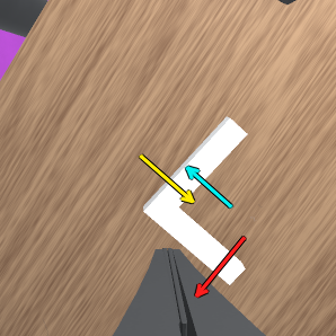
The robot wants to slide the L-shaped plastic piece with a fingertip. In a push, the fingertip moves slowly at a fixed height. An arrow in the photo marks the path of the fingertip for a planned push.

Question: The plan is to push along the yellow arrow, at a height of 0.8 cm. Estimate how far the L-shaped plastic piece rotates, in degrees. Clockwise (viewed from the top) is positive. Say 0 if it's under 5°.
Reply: 0
